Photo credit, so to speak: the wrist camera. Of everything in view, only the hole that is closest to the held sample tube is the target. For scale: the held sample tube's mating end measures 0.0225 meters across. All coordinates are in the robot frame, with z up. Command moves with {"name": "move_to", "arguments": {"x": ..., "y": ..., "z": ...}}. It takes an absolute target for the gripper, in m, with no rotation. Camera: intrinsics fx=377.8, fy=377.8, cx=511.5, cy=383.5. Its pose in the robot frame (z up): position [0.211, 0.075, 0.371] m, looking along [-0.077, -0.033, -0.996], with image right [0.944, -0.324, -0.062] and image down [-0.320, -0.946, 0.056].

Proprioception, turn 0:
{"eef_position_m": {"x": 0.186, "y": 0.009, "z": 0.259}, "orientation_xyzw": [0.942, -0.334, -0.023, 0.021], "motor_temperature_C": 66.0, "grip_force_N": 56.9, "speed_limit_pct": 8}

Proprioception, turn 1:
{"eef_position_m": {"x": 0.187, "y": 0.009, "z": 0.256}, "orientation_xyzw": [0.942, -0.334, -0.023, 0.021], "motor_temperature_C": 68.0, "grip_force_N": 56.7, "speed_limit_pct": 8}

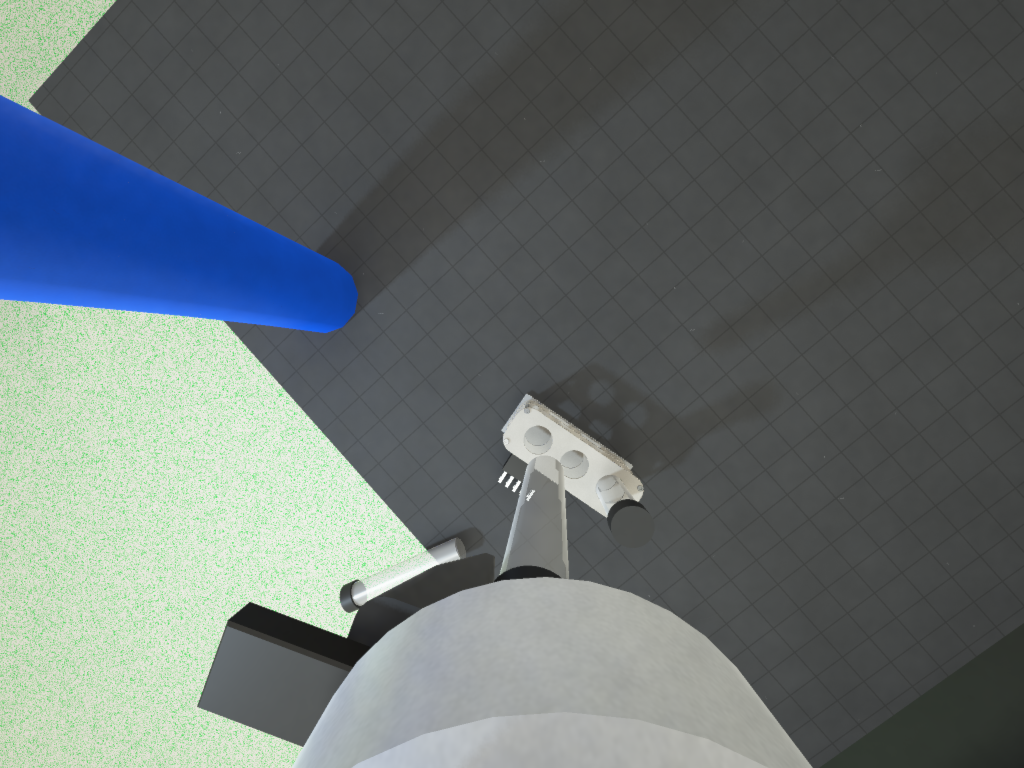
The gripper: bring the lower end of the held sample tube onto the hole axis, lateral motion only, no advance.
{"name": "move_to", "arguments": {"x": 0.184, "y": 0.012, "z": 0.256}}
